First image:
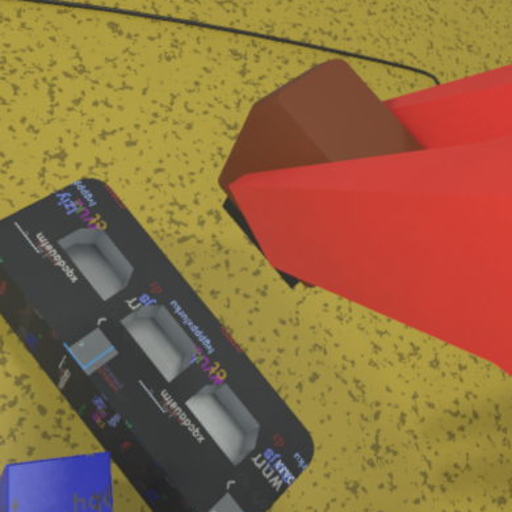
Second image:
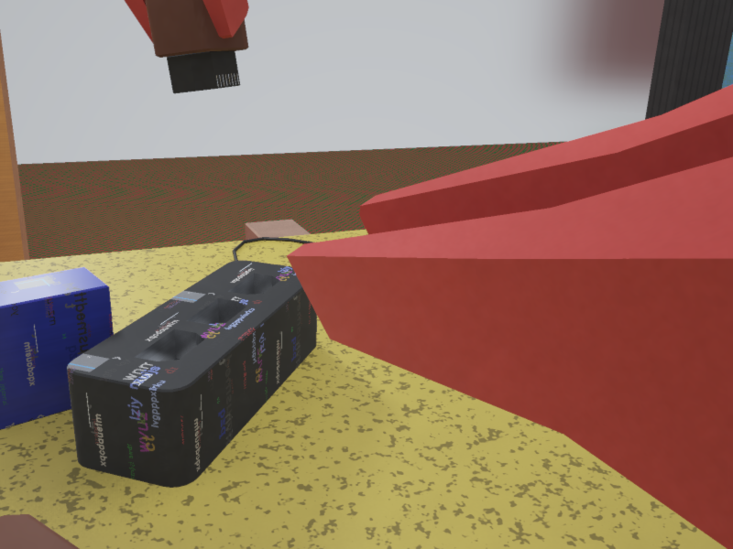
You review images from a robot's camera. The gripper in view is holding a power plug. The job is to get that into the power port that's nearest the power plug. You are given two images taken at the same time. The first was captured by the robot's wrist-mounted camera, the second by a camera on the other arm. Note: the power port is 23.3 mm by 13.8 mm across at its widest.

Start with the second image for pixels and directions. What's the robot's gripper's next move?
Tilt the power plug's top 8 degrees to the right and 5 degrees nearer to the camera, pivoting on its tip. Move the power plug 4.5 mm further from the camera. Then slide it straight in.
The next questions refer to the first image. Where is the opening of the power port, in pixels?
[162, 338]
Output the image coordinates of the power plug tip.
[278, 230]
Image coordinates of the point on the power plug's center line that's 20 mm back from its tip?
[307, 192]
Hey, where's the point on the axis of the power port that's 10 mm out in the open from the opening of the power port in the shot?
[171, 327]
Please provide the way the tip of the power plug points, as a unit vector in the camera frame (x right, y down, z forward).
[-0.32, 0.41, 0.86]
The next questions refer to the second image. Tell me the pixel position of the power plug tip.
[210, 89]
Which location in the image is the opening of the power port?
[219, 311]
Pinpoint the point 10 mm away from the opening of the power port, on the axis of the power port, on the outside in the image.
[218, 286]
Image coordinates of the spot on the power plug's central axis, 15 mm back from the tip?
[202, 40]
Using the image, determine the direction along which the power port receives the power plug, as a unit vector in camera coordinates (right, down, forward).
[-0.04, 0.94, 0.34]
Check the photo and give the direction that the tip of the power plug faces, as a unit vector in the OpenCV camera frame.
[0.11, 0.95, 0.28]
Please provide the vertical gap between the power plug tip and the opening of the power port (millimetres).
79.6
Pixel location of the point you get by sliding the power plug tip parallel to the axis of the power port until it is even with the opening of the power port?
[218, 316]
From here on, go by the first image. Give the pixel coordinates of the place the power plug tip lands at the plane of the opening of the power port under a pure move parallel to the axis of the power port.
[175, 345]
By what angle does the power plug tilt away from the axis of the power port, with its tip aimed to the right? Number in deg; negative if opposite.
7
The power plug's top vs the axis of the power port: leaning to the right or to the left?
left
